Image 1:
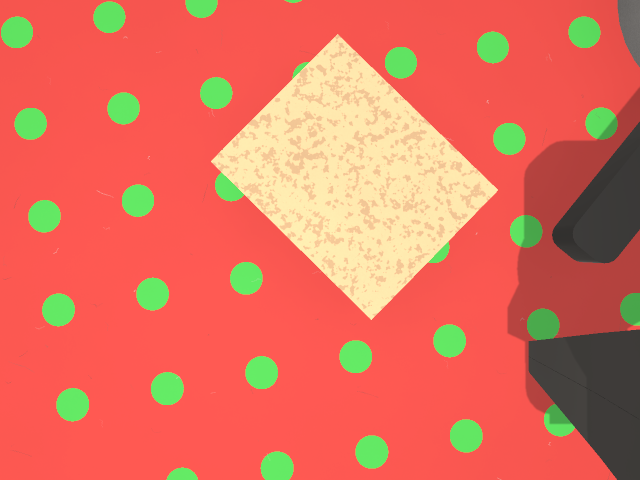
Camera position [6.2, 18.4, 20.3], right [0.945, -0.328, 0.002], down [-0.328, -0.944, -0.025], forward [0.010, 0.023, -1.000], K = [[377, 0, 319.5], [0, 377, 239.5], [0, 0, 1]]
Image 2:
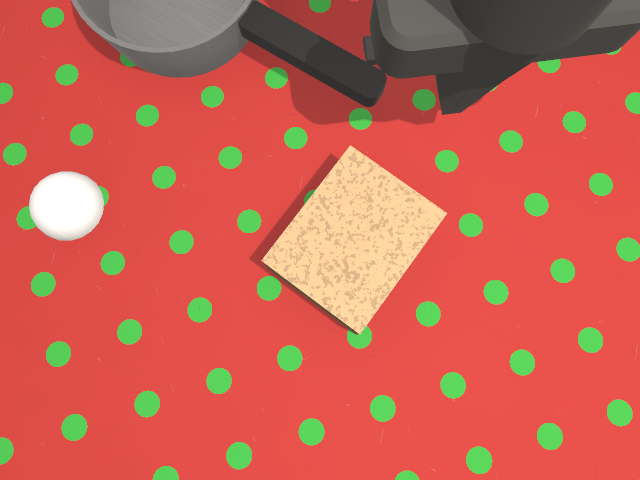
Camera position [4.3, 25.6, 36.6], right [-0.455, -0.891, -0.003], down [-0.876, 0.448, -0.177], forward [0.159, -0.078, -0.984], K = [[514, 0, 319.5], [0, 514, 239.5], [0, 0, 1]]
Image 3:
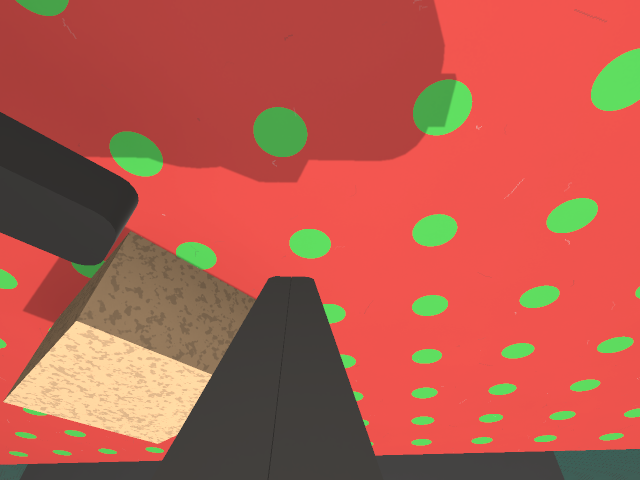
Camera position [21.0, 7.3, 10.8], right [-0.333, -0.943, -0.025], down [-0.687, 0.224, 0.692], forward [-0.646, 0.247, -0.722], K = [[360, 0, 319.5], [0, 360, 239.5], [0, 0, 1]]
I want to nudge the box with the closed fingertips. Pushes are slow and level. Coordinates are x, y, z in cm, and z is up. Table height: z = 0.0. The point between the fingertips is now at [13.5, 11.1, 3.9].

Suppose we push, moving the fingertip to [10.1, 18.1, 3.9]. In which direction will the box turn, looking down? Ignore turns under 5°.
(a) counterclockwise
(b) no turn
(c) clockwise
b
